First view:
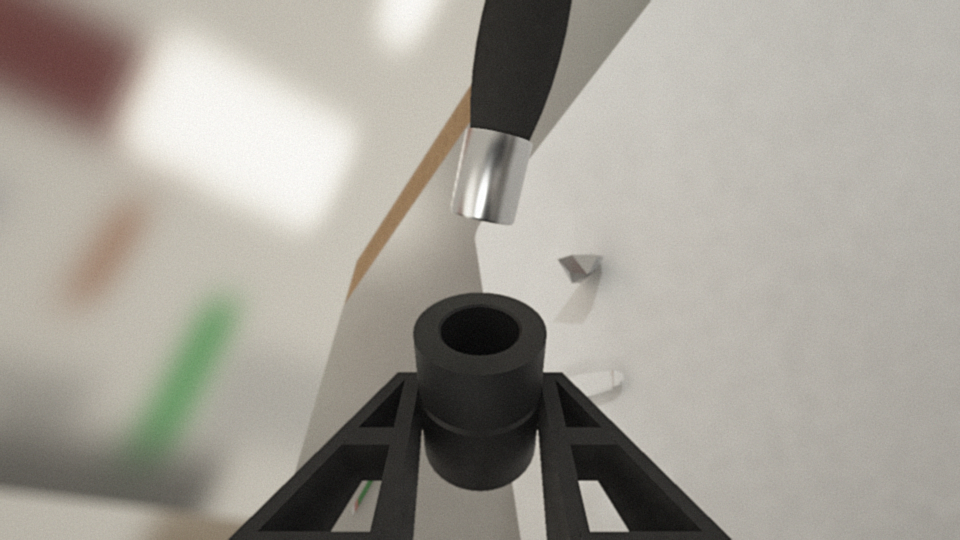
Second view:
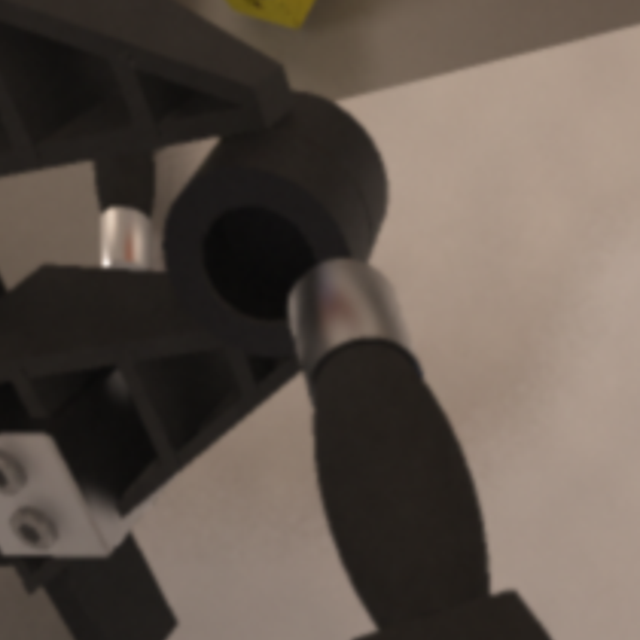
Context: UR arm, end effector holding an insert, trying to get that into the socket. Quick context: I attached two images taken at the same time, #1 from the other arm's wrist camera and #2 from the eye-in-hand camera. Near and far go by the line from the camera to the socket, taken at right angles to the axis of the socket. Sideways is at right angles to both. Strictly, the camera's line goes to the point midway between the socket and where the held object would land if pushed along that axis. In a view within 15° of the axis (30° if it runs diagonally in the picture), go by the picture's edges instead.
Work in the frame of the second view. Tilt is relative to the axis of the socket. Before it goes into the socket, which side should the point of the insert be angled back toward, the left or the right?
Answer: It should be angled back toward the right.
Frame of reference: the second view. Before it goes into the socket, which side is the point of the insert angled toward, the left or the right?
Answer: It's angled toward the left.
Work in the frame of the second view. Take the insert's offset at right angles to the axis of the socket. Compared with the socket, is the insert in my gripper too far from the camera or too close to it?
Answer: It's too close to the camera.
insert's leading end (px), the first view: [481, 218]
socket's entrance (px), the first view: [480, 327]
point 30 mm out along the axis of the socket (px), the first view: [480, 92]
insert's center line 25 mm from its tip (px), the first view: [521, 37]
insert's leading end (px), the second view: [343, 307]
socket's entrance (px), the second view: [259, 267]
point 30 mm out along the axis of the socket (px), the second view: [175, 422]
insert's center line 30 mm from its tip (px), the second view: [410, 535]
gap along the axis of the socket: 12.1 mm
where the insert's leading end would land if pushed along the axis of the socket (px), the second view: [364, 252]
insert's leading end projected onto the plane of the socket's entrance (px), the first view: [481, 287]
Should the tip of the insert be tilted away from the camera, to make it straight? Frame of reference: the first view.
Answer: Yes
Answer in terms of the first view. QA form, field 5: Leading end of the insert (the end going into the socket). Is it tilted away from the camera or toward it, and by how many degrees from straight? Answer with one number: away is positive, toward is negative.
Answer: -17°
